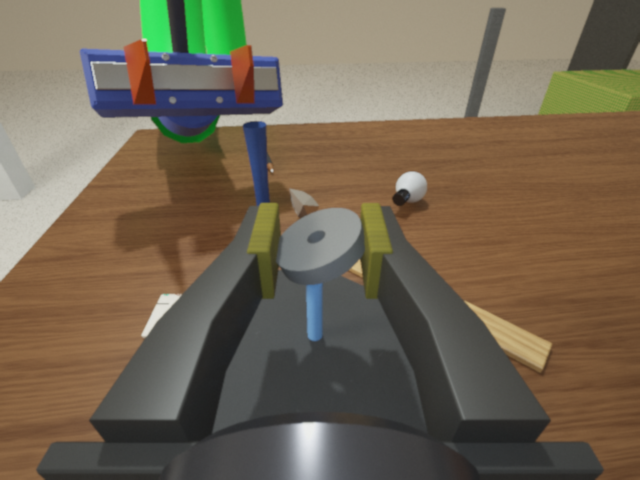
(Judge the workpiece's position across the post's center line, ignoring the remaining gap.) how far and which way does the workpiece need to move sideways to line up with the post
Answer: 3.8 mm left

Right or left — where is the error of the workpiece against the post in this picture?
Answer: Right

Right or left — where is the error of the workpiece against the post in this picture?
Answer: Right

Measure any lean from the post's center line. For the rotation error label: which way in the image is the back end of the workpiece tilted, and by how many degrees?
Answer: Left, 22°

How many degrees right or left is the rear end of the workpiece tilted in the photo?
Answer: 22° left.

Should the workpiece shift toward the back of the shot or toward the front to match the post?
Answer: Toward the front

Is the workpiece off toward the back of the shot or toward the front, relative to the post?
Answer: Toward the back

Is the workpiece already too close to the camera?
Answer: No
